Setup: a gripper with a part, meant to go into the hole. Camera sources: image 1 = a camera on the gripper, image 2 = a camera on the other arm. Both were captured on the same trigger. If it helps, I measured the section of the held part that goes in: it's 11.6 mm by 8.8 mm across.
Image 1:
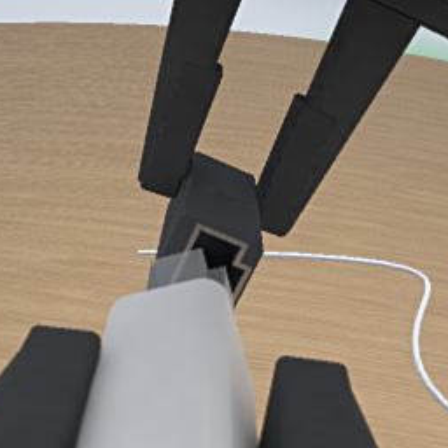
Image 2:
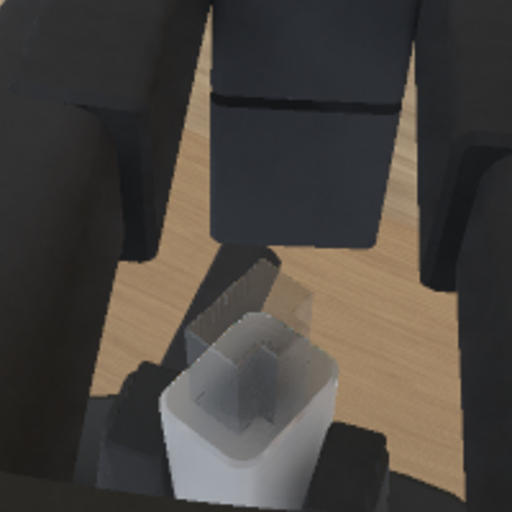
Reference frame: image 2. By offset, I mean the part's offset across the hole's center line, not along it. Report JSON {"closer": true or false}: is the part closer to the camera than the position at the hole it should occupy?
{"closer": true}
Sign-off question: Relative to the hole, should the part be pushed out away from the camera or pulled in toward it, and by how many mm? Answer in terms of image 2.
Out away from the camera, 3.3 mm
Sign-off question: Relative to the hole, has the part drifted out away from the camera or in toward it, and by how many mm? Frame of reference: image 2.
In toward the camera, 3.3 mm
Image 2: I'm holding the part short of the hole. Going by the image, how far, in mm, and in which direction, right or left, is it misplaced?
3.2 mm, left
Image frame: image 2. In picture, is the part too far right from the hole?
No
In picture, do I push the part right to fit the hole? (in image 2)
Yes
